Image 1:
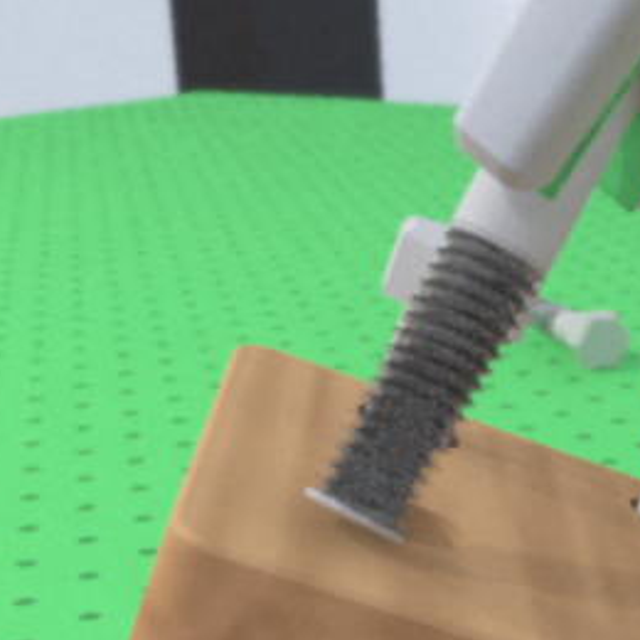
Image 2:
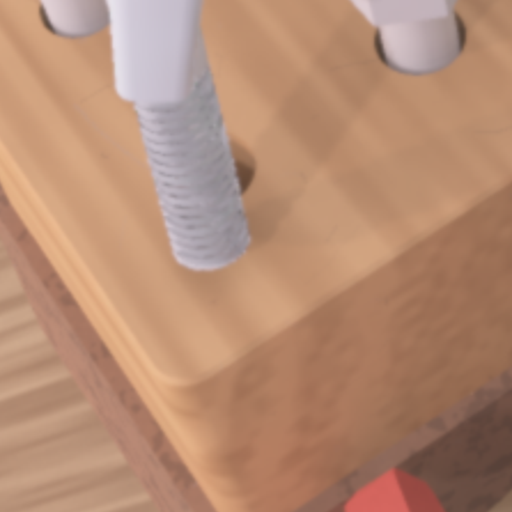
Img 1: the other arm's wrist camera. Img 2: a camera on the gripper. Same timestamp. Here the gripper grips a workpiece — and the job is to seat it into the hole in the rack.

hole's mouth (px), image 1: [408, 520]
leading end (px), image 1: [352, 519]
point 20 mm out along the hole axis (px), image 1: [501, 273]
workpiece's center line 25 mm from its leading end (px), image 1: [520, 209]
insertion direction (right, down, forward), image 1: [-0.37, 0.89, 0.26]
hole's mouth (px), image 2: [209, 170]
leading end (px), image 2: [212, 245]
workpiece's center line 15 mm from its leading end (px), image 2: [182, 125]
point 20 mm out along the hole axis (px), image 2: [166, 55]
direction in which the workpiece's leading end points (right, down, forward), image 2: [0.22, 0.82, 0.52]
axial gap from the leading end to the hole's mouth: 1 mm
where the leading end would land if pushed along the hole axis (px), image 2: [214, 252]
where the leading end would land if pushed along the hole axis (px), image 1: [346, 535]

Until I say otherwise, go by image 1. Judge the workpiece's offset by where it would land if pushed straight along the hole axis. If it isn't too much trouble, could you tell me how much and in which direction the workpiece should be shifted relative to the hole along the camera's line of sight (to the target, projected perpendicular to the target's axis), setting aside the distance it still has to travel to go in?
9 mm away from the camera

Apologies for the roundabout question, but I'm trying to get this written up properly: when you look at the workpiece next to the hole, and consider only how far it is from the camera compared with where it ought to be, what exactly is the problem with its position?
It's too close to the camera

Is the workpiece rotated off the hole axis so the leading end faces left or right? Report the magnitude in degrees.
left, 8°

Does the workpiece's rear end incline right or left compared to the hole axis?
right

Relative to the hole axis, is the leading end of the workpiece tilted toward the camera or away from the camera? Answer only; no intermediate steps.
toward

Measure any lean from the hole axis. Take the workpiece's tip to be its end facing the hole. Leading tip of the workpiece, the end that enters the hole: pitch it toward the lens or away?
Away

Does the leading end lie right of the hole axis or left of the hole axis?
left

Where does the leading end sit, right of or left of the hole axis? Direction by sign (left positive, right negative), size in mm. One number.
+4

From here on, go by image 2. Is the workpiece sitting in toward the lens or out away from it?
in
